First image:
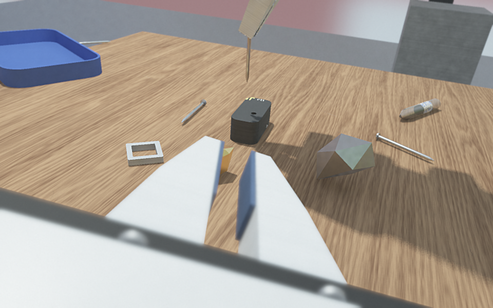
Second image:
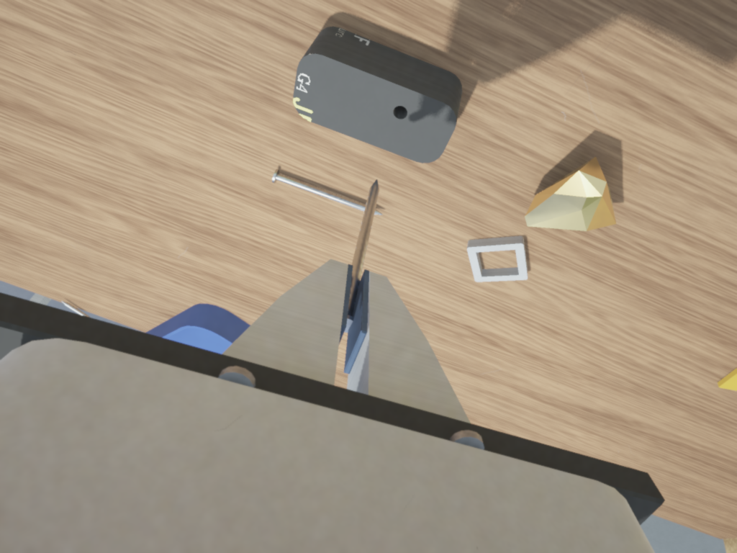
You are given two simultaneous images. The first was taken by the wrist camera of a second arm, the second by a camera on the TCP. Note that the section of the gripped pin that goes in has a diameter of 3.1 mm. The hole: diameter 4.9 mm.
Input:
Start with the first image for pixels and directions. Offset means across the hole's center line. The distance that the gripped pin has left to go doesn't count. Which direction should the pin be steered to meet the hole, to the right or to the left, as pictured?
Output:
It should be steered to the right.
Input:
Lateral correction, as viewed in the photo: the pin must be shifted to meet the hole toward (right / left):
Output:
Right
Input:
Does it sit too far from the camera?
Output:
Yes.
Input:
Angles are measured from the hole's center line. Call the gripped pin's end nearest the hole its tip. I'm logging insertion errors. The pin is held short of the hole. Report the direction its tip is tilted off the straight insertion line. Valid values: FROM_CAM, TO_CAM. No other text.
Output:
FROM_CAM
